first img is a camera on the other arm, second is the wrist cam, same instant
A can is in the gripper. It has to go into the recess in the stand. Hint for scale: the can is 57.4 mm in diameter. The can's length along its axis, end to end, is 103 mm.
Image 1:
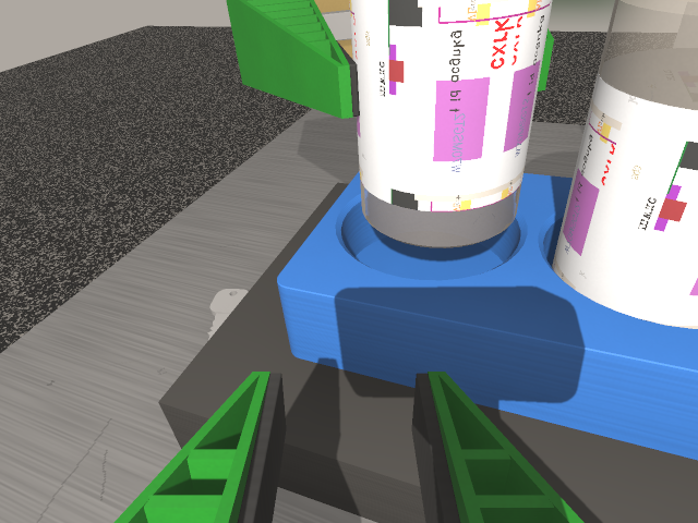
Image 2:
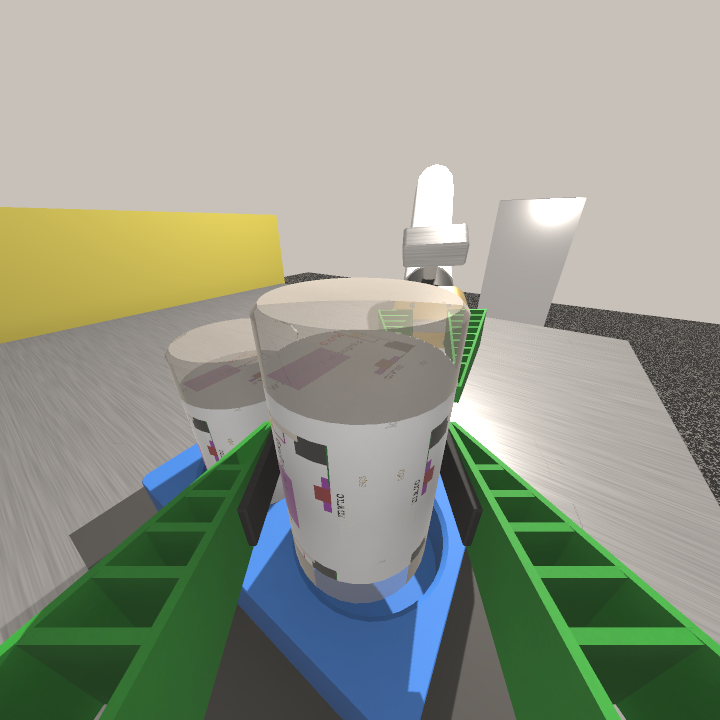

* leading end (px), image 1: [437, 207]
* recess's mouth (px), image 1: [428, 221]
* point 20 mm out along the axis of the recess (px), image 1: [430, 173]
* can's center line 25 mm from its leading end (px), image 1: [440, 145]
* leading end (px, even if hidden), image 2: [359, 524]
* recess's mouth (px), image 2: [369, 520]
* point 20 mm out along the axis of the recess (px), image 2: [370, 492]
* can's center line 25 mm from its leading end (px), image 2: [359, 487]
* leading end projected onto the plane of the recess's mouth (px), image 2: [359, 528]
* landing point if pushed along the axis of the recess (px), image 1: [436, 214]
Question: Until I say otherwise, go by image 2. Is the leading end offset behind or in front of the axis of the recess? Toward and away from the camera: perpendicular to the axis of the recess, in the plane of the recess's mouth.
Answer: in front
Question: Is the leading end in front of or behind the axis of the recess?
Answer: in front
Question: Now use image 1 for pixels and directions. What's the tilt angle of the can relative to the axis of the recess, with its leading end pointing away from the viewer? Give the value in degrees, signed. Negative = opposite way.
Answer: 0
